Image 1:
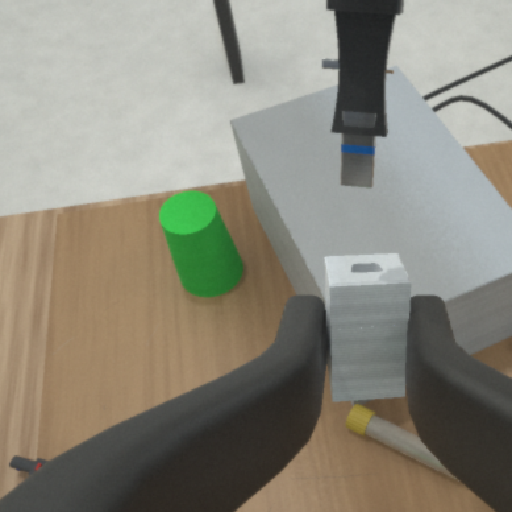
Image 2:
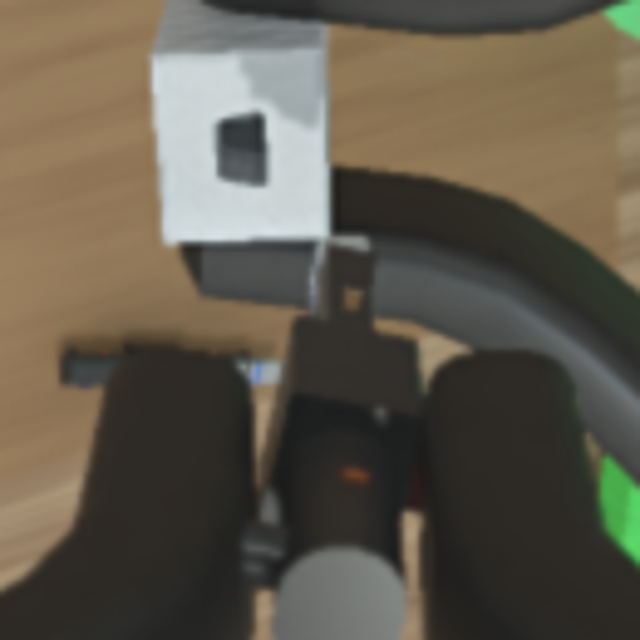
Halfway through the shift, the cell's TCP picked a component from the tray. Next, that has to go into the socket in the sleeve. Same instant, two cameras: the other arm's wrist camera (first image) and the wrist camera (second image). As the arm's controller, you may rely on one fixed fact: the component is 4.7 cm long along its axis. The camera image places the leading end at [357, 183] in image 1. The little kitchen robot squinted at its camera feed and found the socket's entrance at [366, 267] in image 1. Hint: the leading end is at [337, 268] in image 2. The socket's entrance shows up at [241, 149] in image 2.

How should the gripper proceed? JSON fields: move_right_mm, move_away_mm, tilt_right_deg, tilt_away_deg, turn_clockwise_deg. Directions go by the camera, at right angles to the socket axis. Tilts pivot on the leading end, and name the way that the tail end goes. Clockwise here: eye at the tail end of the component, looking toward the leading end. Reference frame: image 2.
{"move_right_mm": -6.8, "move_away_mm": -1.7, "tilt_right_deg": 0, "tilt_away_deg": 3, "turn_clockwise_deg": -15}
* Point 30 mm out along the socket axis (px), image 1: [368, 82]
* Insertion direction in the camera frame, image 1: [-0.01, 0.87, 0.50]
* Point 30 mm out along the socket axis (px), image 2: [219, 317]
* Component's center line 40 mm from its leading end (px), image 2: [338, 548]
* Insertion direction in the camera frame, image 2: [0.04, -0.44, 0.90]
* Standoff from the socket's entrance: 16.9 mm
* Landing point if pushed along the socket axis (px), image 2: [337, 179]
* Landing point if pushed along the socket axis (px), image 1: [356, 285]
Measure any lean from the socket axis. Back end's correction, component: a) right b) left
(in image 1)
b
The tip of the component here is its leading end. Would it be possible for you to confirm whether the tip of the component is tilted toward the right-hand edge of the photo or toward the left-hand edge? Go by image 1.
It is tilted toward the left-hand edge.
